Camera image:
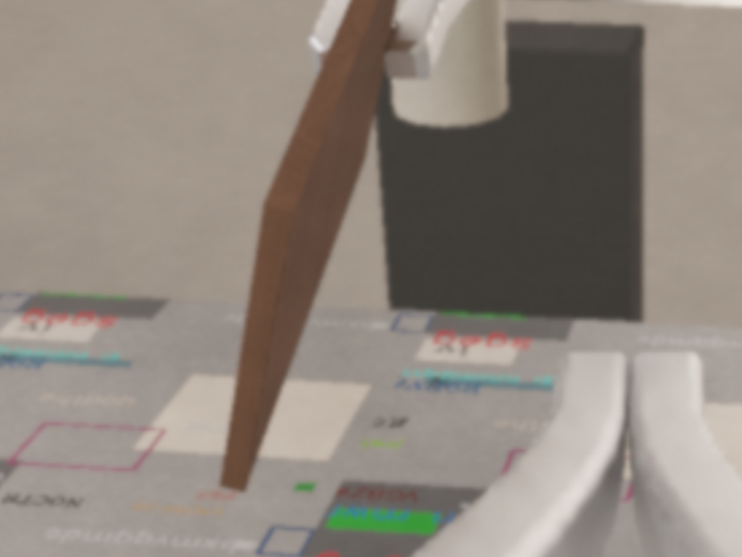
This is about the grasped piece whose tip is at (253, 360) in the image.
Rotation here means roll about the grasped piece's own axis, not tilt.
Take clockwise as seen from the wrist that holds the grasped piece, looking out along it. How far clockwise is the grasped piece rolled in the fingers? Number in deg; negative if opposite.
-17
